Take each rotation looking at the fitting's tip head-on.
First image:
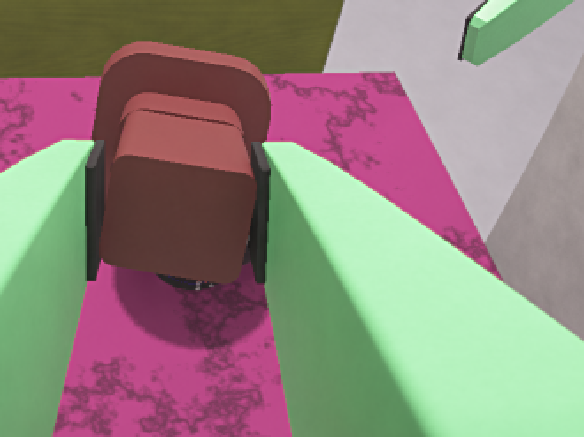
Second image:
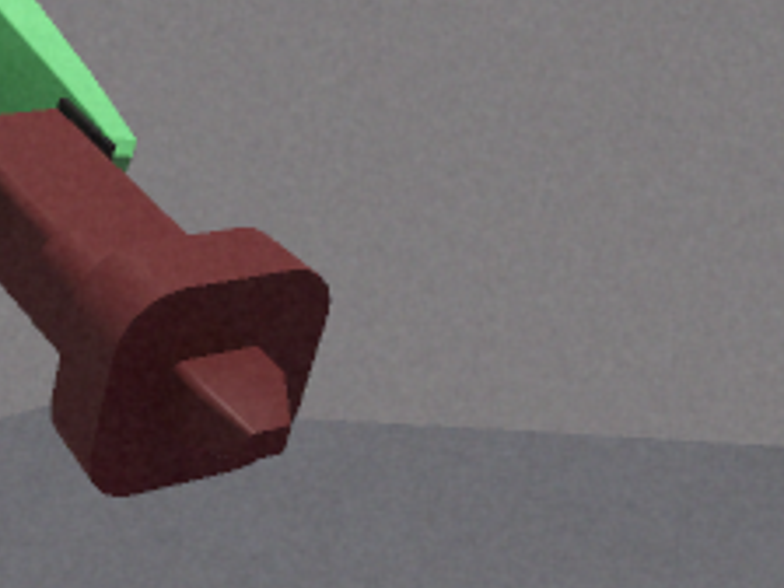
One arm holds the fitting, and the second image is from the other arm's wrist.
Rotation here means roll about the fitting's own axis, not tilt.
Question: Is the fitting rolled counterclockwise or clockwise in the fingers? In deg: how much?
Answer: counterclockwise, 9°
